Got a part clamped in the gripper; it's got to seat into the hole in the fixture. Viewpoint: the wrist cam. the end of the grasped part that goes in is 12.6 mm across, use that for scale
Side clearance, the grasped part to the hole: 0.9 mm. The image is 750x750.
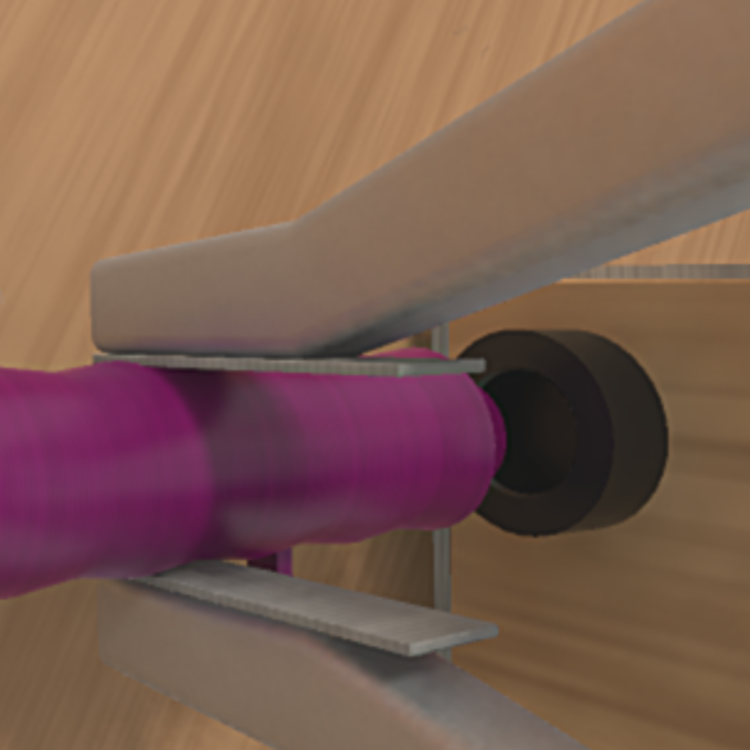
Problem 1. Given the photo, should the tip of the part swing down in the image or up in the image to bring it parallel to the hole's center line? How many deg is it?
1.3 degrees down
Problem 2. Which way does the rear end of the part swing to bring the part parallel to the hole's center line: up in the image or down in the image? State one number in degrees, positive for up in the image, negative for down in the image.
1.3
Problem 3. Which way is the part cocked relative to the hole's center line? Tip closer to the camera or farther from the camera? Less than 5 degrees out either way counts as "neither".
neither
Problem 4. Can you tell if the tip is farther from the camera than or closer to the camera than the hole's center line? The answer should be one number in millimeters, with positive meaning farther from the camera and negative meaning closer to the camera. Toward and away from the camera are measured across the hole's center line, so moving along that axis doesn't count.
2
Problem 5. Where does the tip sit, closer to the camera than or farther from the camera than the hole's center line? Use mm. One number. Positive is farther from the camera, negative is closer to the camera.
2
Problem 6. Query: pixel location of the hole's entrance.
(518,431)
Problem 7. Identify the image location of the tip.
(460,433)
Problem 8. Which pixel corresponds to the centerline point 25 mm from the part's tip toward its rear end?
(303,449)
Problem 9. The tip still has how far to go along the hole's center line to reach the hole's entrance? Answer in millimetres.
8 mm
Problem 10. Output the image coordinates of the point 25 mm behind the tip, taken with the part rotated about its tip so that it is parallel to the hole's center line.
(301,443)
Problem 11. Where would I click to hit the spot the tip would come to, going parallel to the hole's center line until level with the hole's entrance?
(503,430)
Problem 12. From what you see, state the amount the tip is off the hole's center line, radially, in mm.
2
